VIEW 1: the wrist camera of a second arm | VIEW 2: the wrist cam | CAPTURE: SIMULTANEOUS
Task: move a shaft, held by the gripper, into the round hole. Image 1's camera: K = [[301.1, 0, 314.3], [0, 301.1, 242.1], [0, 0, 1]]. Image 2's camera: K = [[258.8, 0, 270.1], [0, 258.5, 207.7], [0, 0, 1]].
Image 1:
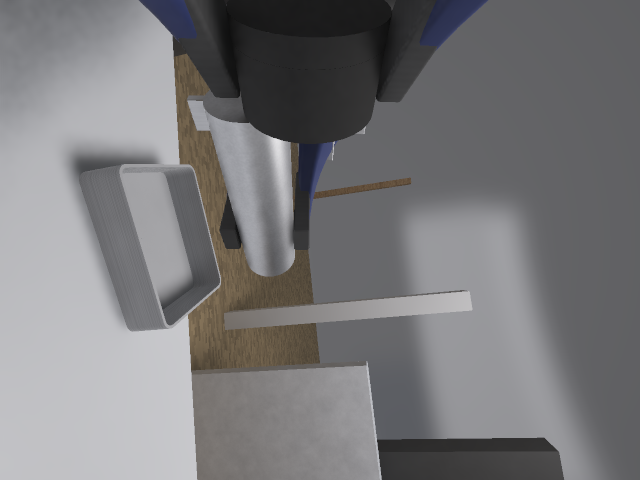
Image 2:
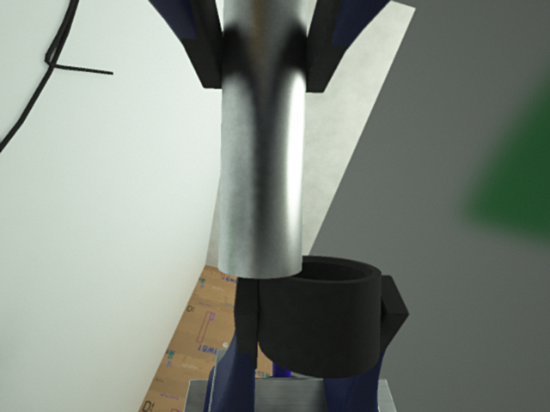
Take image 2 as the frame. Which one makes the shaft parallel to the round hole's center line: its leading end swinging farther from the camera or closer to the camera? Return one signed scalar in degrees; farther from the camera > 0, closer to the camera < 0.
-1
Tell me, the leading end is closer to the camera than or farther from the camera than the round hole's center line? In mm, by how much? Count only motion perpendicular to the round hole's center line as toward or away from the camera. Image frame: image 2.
5.3 mm closer
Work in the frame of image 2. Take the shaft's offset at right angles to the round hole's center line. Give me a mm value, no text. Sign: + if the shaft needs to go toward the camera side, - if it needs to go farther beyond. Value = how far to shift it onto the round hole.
-5.3
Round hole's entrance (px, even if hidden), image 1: [308, 105]
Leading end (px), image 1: [246, 98]
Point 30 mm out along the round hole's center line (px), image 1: [307, 182]
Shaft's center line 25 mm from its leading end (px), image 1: [256, 165]
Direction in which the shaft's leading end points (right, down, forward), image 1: [0.03, -0.59, -0.81]
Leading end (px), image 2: [260, 266]
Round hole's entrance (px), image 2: [317, 266]
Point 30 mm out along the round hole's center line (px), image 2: [320, 173]
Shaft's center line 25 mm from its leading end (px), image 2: [261, 185]
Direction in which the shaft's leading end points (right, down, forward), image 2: [-0.02, 1.00, 0.01]
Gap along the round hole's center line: 0.3 mm
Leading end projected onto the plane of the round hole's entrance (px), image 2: [260, 267]
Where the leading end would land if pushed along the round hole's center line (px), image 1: [246, 97]
